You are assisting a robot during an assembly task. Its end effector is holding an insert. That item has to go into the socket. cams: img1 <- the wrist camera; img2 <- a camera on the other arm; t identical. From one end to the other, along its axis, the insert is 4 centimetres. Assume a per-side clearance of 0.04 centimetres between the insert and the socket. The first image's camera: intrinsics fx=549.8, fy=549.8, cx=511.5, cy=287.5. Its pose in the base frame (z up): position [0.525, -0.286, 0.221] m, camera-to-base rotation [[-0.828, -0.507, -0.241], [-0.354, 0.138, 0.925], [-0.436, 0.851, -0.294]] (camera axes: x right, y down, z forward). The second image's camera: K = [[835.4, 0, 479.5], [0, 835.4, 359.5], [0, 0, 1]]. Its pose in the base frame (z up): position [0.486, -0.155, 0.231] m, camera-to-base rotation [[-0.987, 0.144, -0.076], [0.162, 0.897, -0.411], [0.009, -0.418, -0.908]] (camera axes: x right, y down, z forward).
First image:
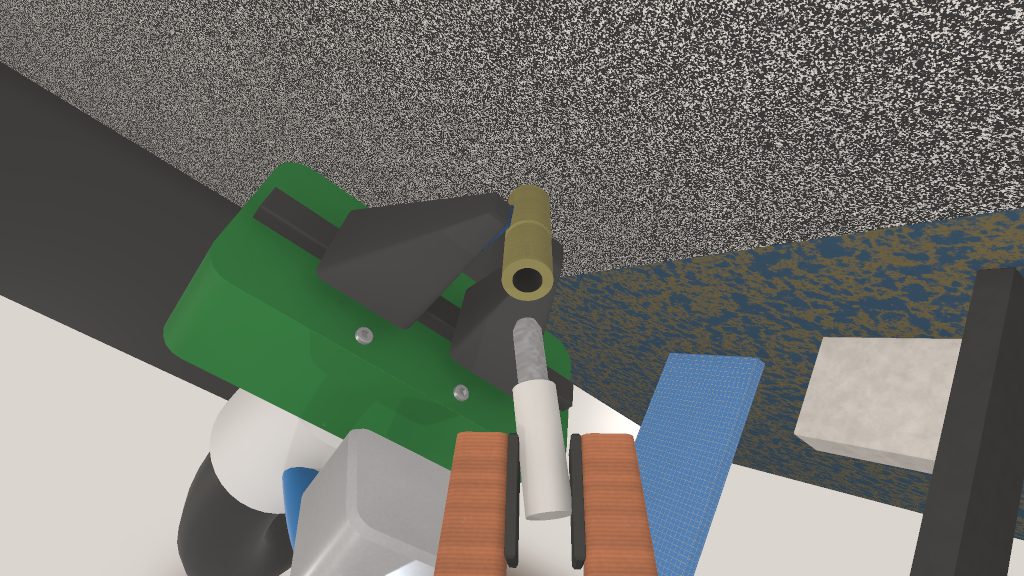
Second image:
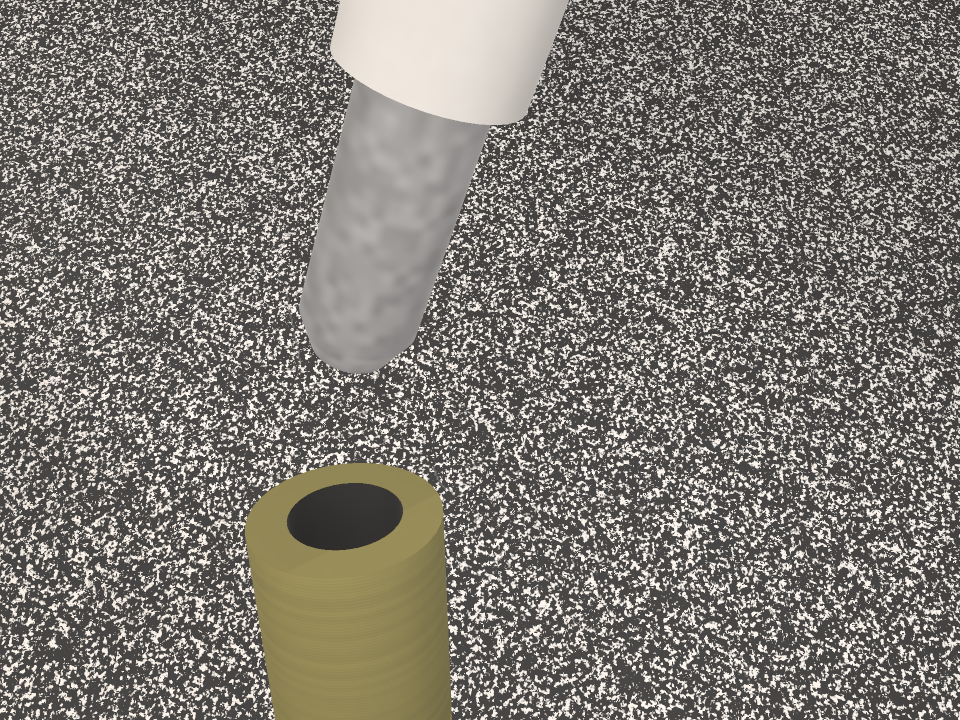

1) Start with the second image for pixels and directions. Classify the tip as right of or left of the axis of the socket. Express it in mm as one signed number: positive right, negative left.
1.1

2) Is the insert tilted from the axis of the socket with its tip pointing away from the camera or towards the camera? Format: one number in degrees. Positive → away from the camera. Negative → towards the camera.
15

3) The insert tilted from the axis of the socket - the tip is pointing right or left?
Left

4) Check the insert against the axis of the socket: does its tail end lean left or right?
Right

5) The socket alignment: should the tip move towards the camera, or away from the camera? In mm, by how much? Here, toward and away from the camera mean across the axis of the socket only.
Away, 2.2 mm
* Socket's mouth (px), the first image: (527, 280)
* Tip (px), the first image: (526, 322)
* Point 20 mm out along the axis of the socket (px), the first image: (526, 337)
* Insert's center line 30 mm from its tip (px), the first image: (542, 460)
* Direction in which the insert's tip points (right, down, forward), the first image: [-0.09, -0.85, 0.52]
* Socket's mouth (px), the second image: (345, 514)
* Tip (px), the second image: (349, 348)
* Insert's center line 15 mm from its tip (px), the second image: (428, 83)
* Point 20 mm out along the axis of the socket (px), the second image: (313, 194)
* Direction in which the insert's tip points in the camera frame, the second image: [-0.32, 0.76, 0.56]
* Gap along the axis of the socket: 12.1 mm
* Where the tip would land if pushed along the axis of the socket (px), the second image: (366, 533)
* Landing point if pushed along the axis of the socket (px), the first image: (526, 289)
